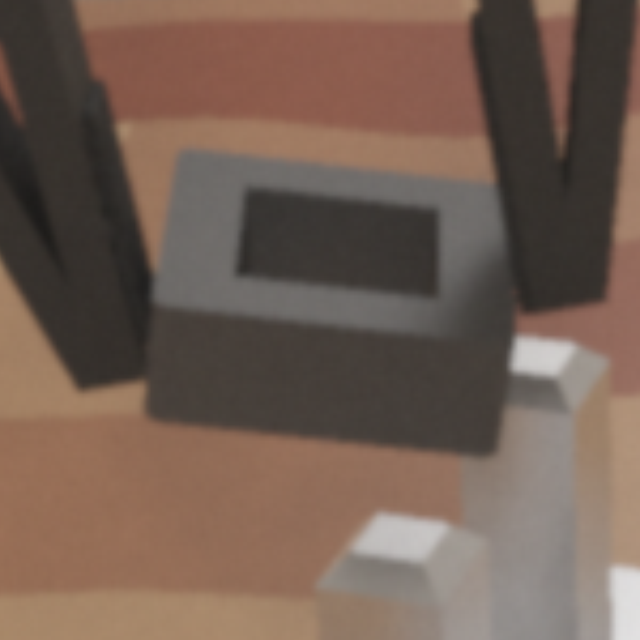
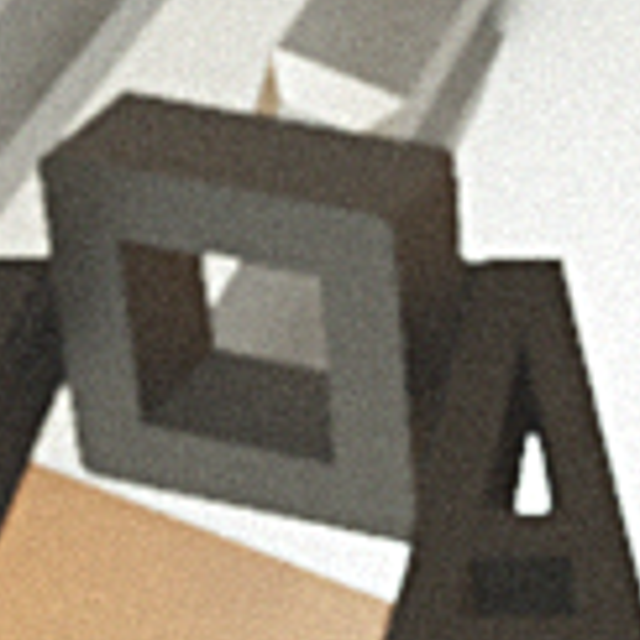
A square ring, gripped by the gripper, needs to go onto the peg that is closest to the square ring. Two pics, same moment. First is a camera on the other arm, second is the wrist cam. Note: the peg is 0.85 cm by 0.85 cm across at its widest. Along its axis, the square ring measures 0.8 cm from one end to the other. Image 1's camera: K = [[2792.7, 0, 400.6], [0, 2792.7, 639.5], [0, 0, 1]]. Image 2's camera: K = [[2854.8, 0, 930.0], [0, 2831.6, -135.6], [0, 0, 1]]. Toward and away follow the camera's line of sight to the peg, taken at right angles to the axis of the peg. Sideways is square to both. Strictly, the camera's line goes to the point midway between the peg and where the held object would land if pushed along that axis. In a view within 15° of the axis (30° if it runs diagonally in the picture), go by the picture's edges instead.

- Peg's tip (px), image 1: x=400, y=537
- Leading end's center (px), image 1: x=325, y=355
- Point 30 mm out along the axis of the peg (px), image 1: x=372, y=83
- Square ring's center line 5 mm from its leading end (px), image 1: x=334, y=282
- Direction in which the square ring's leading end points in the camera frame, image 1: [-0.12, 0.81, 0.57]
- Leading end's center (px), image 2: x=301, y=277
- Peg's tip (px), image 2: x=310, y=147
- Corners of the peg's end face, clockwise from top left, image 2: x=283, y=100, x=359, y=130, x=338, y=192, x=263, y=162
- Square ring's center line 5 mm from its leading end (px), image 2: x=253, y=325
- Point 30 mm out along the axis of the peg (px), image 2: x=110, y=466
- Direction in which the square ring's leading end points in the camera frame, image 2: [0.31, -0.39, 0.87]
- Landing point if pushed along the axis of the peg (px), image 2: x=374, y=152
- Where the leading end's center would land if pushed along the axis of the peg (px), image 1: x=339, y=539
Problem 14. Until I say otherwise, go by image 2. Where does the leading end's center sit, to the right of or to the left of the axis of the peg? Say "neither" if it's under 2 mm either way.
Right
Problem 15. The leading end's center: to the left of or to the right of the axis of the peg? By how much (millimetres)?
3 mm right
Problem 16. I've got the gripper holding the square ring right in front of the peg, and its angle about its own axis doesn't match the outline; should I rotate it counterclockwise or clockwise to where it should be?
Rotate it 20.7° clockwise.
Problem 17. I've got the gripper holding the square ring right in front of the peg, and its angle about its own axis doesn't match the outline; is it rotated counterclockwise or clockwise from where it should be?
It's rotated 20.7° counterclockwise from where it should be.
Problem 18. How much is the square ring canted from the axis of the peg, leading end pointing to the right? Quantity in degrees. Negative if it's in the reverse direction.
9.7
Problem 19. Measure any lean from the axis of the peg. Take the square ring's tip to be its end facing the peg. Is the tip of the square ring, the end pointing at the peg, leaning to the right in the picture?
Yes
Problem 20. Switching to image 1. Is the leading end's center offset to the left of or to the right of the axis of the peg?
Left
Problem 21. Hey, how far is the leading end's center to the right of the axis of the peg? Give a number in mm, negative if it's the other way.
-4
